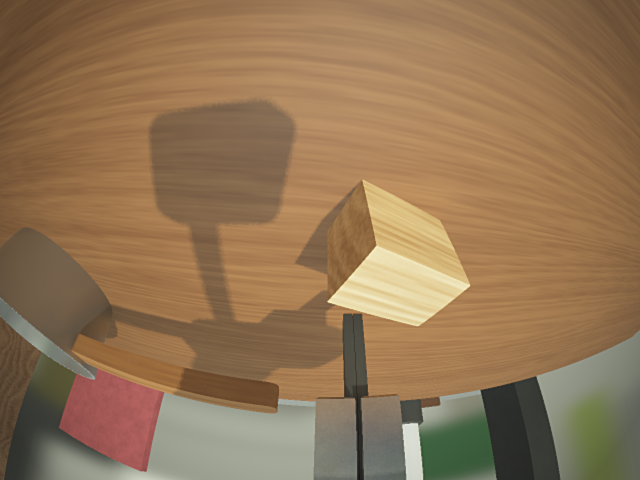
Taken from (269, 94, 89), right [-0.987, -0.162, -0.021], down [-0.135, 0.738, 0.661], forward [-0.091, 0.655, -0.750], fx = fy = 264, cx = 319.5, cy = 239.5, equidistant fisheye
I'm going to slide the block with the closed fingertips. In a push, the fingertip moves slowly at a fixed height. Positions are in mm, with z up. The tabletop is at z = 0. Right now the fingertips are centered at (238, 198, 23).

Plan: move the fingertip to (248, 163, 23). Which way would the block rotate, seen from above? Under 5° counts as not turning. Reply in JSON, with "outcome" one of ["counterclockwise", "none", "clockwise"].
{"outcome": "clockwise"}

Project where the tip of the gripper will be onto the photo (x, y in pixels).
(349, 268)

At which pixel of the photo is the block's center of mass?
(393, 255)

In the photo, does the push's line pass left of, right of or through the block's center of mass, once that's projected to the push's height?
Left of it
